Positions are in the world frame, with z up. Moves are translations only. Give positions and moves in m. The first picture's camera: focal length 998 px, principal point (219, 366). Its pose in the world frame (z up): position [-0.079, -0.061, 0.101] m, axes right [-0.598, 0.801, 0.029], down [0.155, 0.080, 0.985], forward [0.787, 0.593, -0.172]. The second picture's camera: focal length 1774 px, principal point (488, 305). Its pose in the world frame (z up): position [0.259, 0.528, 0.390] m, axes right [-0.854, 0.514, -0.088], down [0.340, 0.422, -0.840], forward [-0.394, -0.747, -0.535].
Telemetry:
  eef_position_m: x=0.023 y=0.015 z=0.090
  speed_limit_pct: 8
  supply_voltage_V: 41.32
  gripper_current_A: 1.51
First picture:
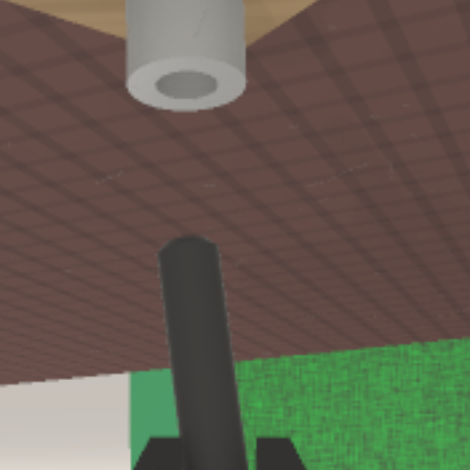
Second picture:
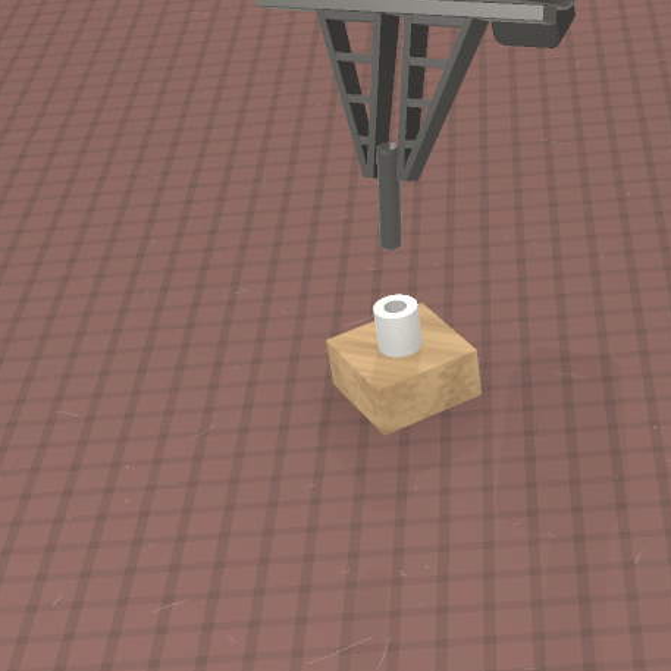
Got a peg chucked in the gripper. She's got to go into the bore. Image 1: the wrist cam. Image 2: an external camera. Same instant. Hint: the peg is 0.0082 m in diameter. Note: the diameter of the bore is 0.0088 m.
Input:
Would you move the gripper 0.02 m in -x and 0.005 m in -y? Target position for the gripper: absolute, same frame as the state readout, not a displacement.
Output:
x=0.003 y=0.010 z=0.090
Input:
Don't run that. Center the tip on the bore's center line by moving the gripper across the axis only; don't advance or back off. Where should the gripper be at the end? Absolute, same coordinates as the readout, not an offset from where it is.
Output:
x=0.026 y=0.018 z=0.090
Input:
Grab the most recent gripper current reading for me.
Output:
1.51 A
